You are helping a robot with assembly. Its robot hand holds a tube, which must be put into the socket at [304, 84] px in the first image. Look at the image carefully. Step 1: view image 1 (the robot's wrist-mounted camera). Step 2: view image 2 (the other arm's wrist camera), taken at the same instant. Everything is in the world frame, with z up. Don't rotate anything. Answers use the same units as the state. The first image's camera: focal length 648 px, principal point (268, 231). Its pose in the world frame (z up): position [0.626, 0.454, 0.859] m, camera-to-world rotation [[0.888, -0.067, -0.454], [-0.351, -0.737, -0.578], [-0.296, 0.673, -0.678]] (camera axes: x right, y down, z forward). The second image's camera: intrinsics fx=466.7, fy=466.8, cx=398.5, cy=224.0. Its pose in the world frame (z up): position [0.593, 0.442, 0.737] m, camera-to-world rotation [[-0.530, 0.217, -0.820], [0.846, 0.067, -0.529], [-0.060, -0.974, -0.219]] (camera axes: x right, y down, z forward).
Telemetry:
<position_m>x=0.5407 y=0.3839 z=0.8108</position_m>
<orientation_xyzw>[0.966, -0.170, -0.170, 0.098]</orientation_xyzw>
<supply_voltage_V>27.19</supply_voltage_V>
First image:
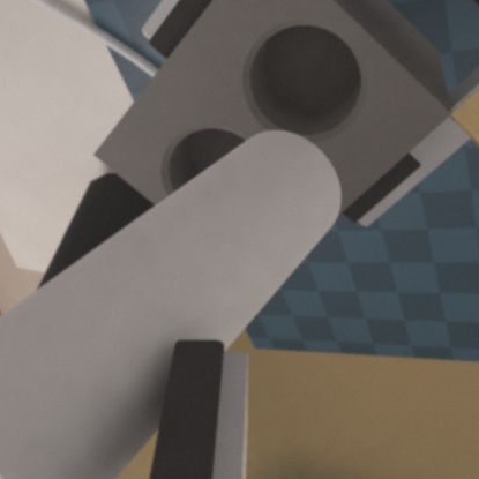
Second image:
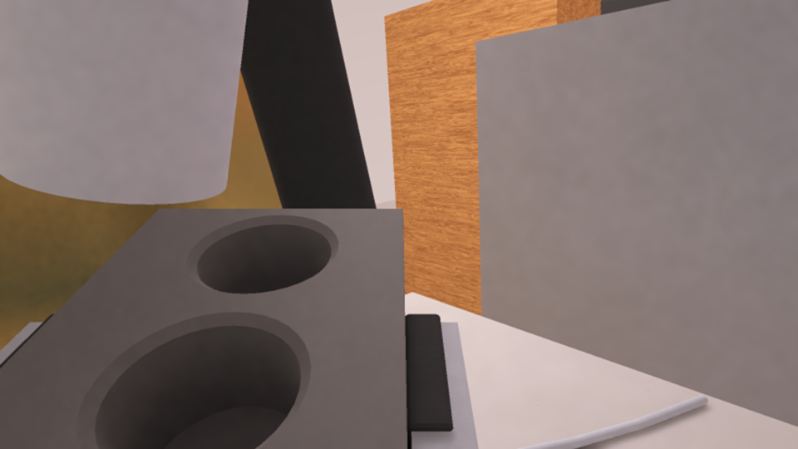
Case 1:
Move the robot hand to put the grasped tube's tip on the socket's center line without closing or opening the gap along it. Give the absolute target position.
x=0.5464 y=0.4009 z=0.8061
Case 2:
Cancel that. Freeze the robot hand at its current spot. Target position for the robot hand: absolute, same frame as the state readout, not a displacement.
x=0.5407 y=0.3839 z=0.8108
